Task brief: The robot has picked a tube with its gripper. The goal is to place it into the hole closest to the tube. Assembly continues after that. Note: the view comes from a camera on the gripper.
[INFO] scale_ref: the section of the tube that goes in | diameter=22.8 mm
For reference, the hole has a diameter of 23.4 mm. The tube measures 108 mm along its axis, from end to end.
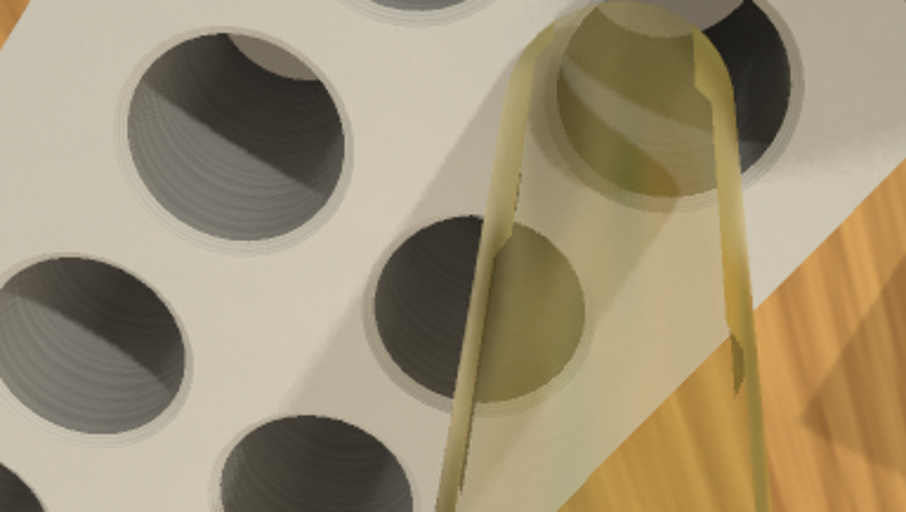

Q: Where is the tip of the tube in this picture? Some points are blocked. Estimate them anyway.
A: [617, 110]

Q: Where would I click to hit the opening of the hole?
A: [672, 95]

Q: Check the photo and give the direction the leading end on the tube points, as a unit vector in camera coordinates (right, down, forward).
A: [0.12, -0.58, 0.80]

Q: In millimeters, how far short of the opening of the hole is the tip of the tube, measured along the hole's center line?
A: 3.1 mm

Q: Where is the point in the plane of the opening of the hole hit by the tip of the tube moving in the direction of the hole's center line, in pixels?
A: [618, 98]

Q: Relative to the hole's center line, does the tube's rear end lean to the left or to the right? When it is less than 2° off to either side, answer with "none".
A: none

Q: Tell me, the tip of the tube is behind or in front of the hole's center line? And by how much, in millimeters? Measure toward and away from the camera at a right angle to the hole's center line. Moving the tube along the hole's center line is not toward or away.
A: Behind, 0.2 mm
